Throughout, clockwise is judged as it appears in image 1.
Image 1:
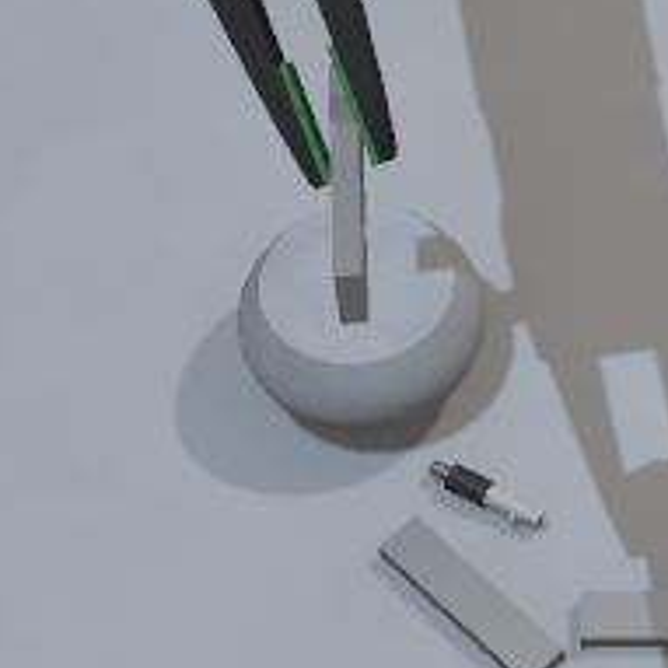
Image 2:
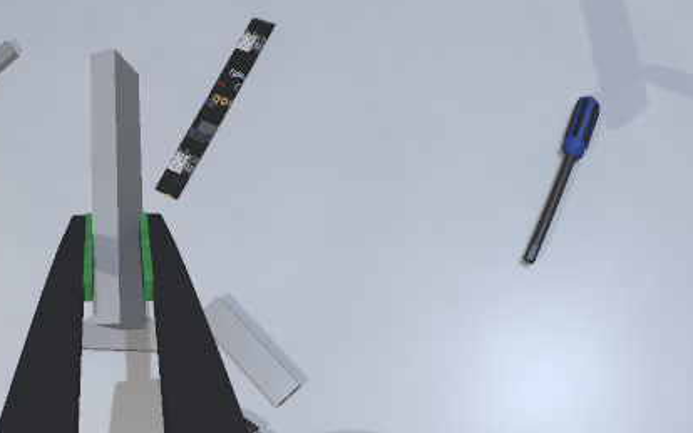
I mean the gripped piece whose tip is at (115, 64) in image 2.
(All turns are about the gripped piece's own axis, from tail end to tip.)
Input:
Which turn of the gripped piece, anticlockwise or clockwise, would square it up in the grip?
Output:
anticlockwise

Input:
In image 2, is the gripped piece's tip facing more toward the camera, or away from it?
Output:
away
